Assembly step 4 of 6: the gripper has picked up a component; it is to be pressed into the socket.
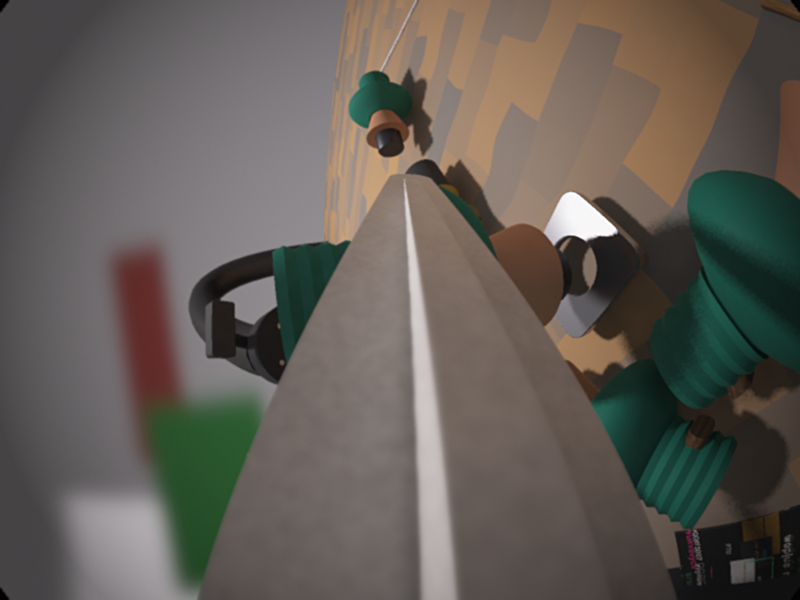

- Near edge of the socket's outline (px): [595, 262]
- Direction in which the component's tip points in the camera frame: [0.93, -0.12, 0.36]
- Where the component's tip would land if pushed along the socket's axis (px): [572, 271]
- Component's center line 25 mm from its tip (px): [500, 280]
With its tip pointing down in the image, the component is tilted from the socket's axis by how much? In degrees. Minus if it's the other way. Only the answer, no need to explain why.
1
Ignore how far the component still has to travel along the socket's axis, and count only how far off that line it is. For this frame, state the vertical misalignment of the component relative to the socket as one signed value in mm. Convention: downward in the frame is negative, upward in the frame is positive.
-2.3 mm
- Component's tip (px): [550, 274]
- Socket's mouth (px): [571, 265]
